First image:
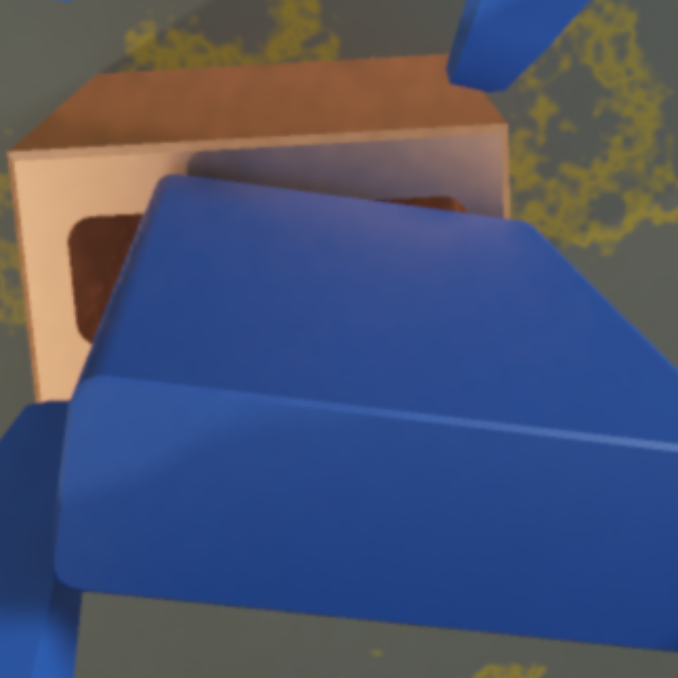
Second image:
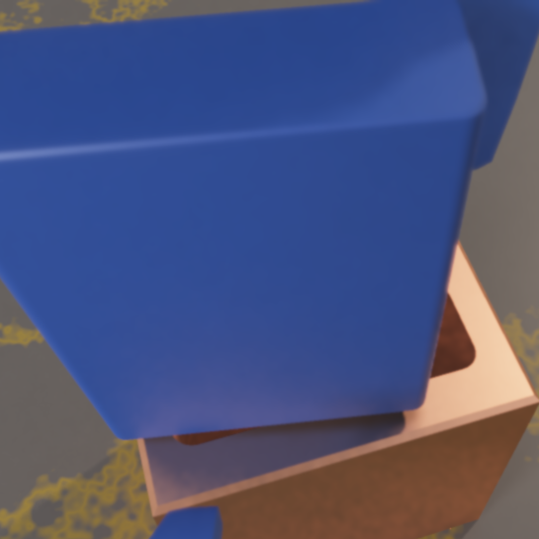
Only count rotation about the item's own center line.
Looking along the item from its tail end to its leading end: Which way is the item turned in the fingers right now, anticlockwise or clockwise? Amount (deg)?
12° clockwise
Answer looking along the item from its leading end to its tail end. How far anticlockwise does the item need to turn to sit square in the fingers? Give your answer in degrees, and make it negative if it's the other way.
-12
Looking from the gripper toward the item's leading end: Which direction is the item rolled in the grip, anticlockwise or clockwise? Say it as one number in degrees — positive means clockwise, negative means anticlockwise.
12
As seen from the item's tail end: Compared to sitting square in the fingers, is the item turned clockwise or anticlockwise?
clockwise
